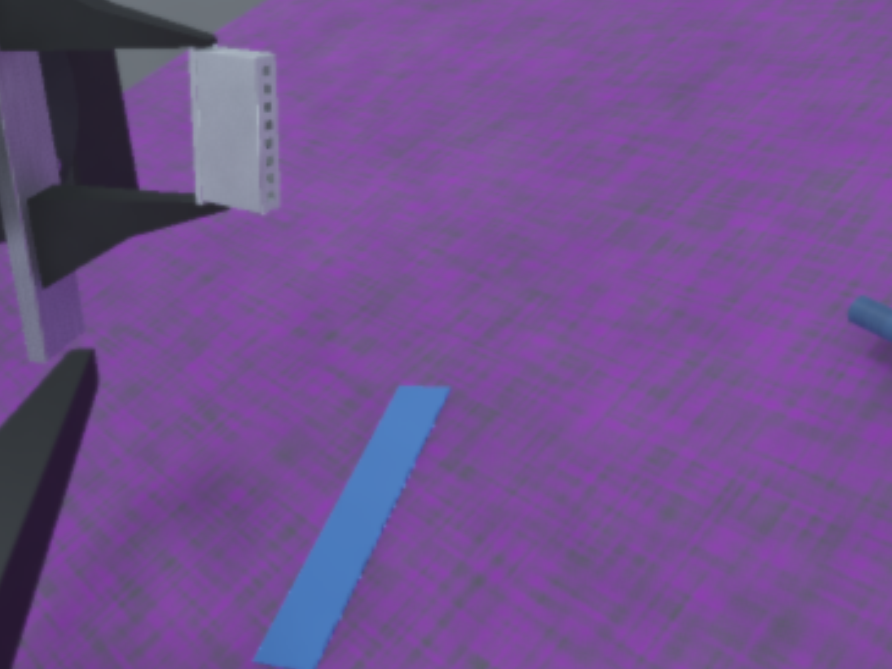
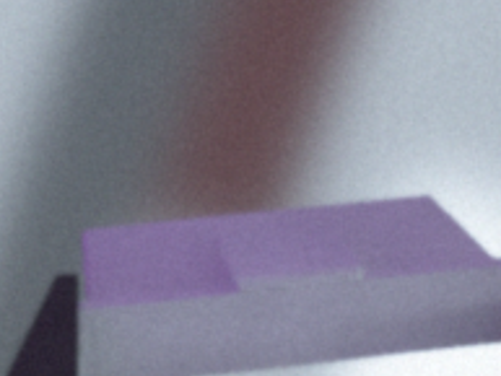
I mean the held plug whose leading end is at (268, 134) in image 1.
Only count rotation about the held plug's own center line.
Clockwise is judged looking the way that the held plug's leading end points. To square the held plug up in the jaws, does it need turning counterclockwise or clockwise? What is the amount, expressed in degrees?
clockwise, 5°

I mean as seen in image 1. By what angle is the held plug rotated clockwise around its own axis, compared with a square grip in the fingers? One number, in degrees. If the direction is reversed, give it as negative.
5

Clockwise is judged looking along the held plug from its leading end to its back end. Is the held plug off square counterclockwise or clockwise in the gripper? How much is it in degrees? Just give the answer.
clockwise, 5°

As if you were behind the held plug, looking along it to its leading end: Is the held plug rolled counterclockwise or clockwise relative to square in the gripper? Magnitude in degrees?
counterclockwise, 5°
